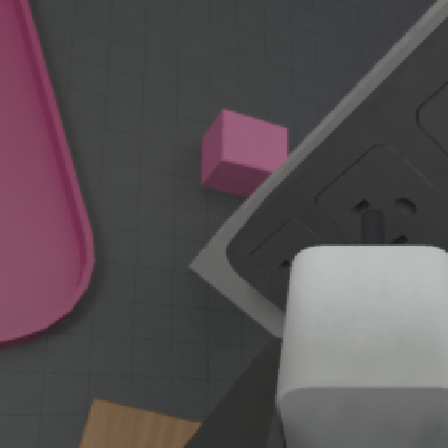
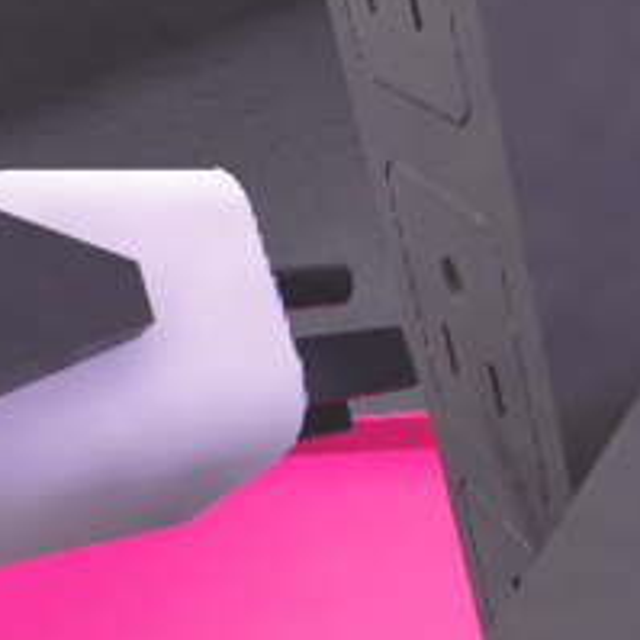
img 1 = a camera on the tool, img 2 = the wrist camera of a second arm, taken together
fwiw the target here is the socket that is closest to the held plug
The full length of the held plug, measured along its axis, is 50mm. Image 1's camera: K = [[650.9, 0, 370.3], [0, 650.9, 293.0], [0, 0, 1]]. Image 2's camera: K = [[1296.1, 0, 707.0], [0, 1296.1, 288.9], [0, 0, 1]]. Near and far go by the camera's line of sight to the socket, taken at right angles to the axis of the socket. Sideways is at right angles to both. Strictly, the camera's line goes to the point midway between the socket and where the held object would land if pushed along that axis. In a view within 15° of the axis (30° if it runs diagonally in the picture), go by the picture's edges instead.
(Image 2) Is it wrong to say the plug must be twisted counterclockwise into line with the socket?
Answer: Yes
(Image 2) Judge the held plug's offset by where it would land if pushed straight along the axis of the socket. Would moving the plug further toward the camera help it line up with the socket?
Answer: Yes
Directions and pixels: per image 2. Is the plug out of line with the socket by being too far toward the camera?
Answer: No
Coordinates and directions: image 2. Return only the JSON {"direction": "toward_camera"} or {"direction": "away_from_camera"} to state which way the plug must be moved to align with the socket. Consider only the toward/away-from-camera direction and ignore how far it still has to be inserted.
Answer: {"direction": "toward_camera"}
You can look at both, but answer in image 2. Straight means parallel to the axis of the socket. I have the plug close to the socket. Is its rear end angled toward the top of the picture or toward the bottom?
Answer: Top
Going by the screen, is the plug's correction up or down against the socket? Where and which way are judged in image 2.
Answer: The correction is down on the screen.
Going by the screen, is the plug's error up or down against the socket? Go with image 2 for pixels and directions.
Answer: The error is up on the screen.
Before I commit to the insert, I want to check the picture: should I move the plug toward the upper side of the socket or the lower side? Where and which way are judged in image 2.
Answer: Move it toward the lower side in the picture.
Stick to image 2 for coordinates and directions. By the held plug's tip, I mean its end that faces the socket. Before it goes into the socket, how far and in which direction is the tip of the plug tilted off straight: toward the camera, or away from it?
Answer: 23° away from the camera
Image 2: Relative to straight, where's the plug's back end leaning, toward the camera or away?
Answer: It's leaning toward the camera.
